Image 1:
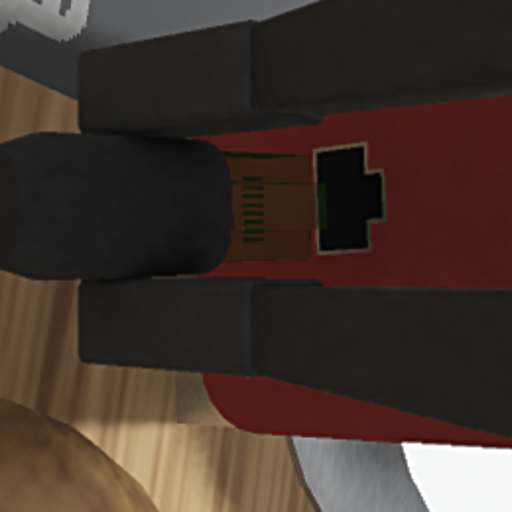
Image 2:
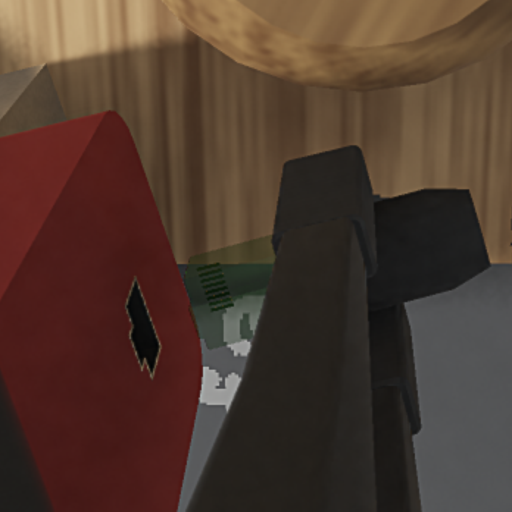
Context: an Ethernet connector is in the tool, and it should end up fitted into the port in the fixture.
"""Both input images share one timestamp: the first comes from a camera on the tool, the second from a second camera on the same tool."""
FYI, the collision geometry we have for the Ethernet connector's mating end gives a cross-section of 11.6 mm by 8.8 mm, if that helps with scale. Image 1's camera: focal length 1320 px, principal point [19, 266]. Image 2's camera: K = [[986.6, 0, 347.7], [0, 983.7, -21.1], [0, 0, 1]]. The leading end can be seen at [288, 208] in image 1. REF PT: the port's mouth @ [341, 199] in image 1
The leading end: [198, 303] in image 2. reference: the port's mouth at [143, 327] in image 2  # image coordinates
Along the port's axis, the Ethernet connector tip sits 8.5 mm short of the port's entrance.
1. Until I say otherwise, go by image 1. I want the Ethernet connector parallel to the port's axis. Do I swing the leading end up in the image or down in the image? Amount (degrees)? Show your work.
Leading end at [288, 208]
30 mm back along its center line: [89, 206]
If it were straight, that would be at [93, 199]
The difference has a component of 7.4 px down in the image
At about 10.1 px/mm, that's 7.4 / 10.1 = 0.7 mm
Its back end leans asin(0.7 / 30) = 1° that way, so its leading end points up in the image
Final answer: down, 1°
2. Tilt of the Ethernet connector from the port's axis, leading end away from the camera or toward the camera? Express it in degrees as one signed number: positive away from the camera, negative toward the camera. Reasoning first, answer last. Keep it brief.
If it were straight, the Ethernet connector would be seen about 39° from end-on
It's seen about 40° from end-on
Its back end leans 40 - 39 = 1° away from the camera, so its leading end points toward the camera
Final answer: -1
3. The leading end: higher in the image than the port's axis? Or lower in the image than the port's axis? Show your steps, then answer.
Leading end at [288, 208], port at [341, 199]
Gap along the axis ≈ 8.5 mm
Pushed straight in, it lands at [335, 210]
Its miss has a component of 11.2 px down in the image
Scale that way ≈ 8.54 px/mm
Offset = 11.2 / 8.54 = 1.3 mm
Final answer: lower
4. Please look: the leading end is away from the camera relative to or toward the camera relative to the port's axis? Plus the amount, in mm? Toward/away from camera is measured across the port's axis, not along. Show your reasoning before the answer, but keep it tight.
Image 1: leading end at [288, 208], port at [341, 199]
Image 2: leading end at [198, 303], port at [143, 327]
Let g be the gap along the axis, d the offset away from image 1's camera, and s the offset downward in image 1
s ≈ 1.3 mm
In image 1 it looks 5.7 mm out along the axis: 0.6 g + 0.8 d - 0.01 s = 5.7
In image 2 it looks 8.1 mm out along the axis: 0.95 g + 0.29 d - 0.13 s = 8.1
Solving: g = 8.5 mm, d = 0.8 mm
Final answer: away, 0.8 mm
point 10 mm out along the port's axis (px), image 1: [286, 196]
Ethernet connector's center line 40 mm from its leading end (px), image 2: [464, 231]
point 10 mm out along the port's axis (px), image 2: [209, 311]
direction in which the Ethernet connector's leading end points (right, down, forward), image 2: [-0.96, 0.27, 0.04]
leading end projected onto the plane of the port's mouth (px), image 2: [142, 316]
